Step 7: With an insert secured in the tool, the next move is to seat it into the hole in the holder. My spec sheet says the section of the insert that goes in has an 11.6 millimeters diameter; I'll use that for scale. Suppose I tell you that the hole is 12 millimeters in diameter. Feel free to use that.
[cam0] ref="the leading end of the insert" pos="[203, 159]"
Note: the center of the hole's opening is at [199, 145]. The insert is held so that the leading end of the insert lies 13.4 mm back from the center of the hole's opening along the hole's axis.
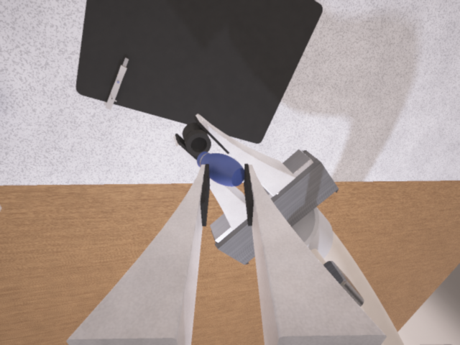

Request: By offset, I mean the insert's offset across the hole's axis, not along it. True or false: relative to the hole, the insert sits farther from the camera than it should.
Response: True
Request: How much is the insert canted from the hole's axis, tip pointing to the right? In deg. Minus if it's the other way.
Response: -26
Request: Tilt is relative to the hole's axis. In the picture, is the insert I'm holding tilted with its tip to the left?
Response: Yes
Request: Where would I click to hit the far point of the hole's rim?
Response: [202, 151]
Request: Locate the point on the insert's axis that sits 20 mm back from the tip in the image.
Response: [222, 169]
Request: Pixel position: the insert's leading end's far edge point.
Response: [205, 165]
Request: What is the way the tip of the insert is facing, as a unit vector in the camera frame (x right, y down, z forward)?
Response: [-0.69, -0.34, 0.64]
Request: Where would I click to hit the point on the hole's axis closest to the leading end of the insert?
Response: [202, 153]
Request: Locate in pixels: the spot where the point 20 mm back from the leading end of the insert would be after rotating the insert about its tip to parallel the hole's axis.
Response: [209, 173]
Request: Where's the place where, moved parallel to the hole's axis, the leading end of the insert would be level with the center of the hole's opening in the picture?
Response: [199, 151]
